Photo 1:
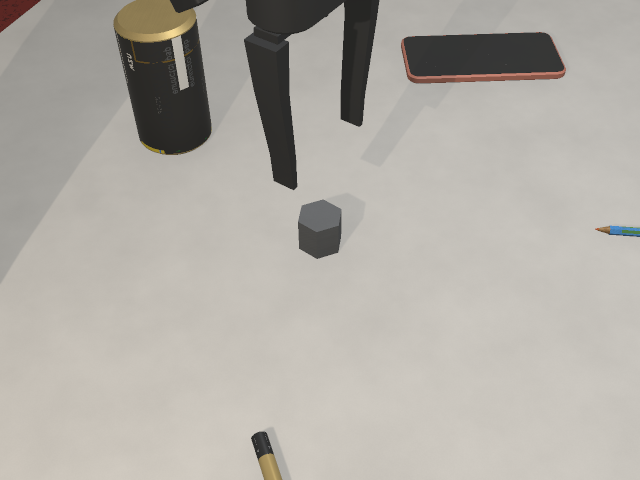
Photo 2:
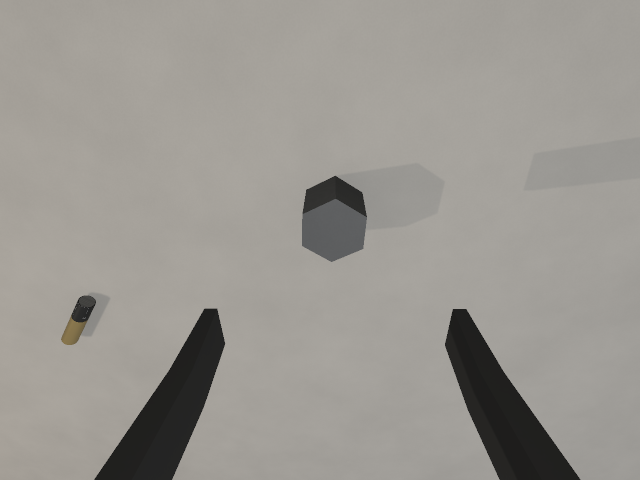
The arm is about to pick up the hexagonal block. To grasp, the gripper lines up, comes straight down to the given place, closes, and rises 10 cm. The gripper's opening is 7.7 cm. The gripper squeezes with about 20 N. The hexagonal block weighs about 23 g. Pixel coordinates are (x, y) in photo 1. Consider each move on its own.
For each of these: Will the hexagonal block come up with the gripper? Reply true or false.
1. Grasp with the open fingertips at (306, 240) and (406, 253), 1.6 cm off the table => false
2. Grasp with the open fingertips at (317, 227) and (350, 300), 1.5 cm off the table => false
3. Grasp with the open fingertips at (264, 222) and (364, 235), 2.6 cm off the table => true
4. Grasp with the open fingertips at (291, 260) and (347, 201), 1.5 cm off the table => true
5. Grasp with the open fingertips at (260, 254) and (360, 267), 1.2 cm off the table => false
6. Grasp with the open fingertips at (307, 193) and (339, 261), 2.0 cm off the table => true
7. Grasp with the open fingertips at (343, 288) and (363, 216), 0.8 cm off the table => false
